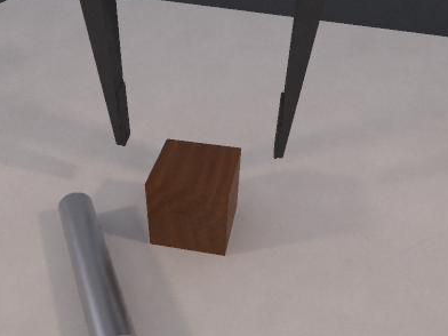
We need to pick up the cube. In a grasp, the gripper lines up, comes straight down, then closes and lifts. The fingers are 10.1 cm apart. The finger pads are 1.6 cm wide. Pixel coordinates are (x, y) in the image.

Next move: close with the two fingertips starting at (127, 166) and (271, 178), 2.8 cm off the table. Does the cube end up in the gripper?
Yes.
